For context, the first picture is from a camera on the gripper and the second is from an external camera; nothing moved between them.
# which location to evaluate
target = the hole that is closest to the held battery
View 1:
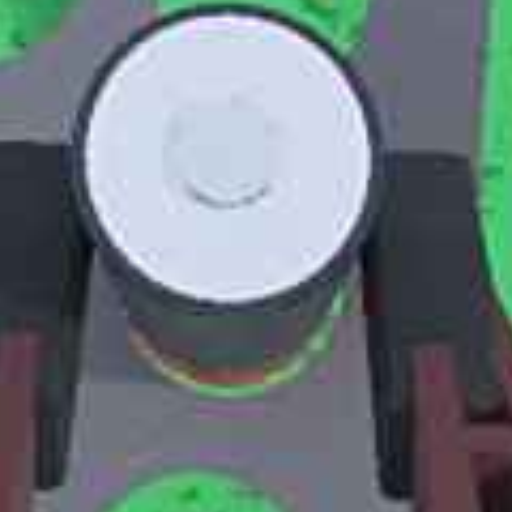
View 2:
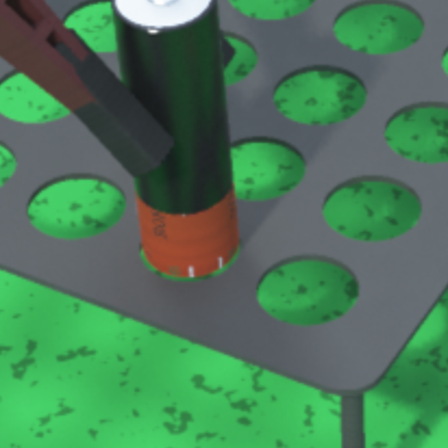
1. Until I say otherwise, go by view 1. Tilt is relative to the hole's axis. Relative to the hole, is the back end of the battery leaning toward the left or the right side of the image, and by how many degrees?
Toward the right side, 3 degrees

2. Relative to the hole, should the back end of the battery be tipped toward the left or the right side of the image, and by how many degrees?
Toward the left side, 3 degrees
